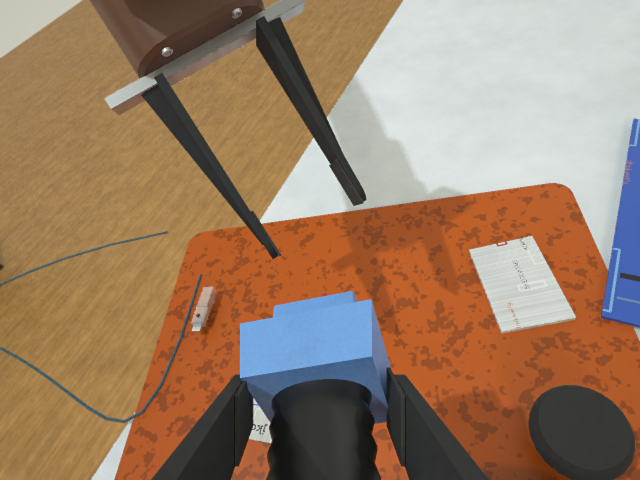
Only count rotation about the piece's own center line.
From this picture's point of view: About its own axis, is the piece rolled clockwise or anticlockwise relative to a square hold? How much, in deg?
anticlockwise, 15°
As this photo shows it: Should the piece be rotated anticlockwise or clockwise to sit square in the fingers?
clockwise
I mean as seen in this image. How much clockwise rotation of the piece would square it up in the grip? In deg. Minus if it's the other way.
15
